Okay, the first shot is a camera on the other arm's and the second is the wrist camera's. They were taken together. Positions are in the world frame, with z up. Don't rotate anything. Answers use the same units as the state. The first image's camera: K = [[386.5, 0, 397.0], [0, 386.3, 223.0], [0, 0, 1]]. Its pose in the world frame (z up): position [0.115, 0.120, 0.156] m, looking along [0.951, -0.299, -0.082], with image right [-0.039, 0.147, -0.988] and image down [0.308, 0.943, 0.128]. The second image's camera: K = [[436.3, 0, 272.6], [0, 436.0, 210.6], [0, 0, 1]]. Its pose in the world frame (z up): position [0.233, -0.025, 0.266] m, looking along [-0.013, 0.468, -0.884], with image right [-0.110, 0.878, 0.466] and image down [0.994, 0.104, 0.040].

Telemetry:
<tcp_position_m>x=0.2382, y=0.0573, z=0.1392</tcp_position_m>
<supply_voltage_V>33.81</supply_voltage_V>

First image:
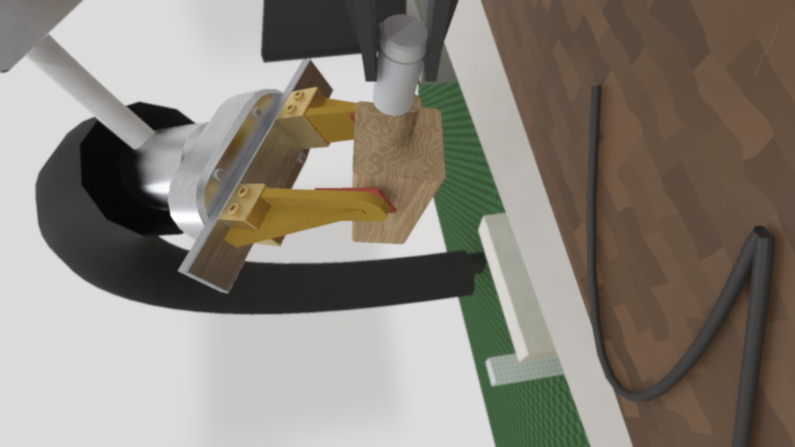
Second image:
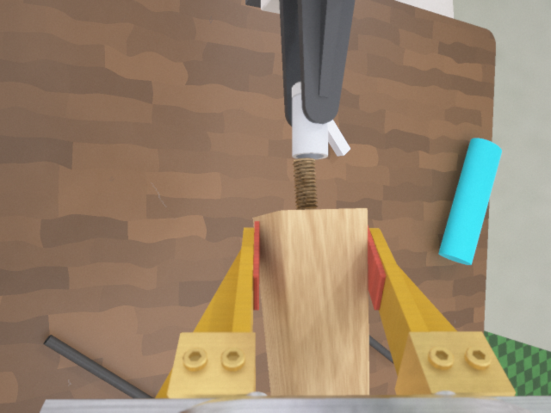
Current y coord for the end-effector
0.0573
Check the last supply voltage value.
33.81 V
